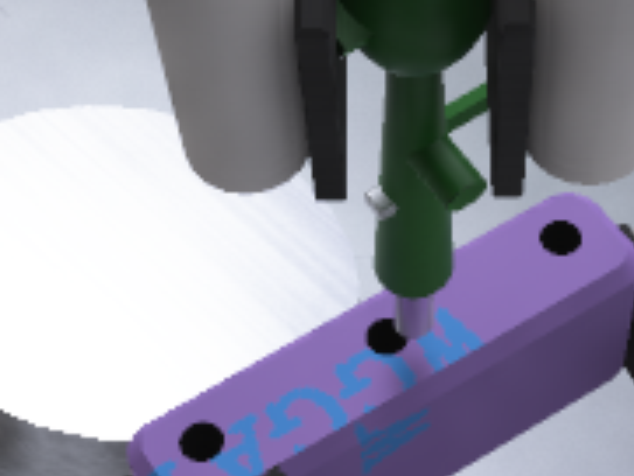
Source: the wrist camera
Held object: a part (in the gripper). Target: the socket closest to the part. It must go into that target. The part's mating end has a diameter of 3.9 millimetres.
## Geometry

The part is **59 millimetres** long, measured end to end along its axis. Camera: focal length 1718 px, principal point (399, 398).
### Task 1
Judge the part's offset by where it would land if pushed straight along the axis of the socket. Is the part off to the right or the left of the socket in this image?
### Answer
The right

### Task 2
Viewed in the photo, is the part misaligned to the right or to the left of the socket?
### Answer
Right

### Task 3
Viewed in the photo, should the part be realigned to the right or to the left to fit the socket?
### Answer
Left

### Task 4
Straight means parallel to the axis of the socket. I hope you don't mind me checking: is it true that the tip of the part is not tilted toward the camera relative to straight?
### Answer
Yes

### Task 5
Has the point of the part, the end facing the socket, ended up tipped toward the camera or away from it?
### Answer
Away from it
